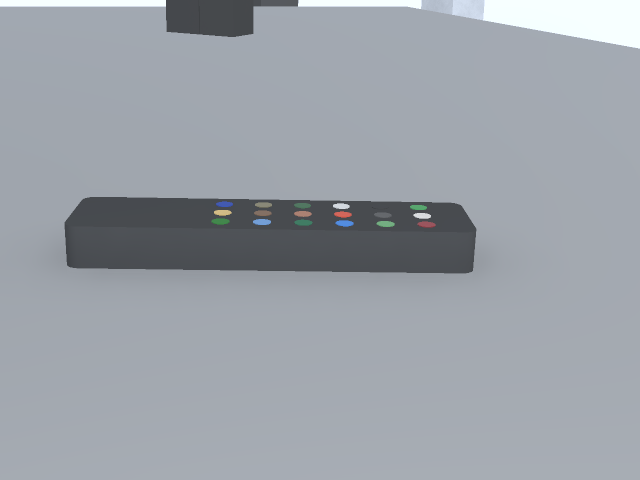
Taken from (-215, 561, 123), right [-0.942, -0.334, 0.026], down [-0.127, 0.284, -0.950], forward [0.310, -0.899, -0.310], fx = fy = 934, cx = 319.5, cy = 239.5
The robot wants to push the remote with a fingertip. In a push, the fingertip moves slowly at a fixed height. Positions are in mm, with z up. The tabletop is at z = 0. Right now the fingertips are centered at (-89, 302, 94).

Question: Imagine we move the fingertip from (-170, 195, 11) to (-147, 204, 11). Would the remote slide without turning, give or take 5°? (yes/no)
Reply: yes
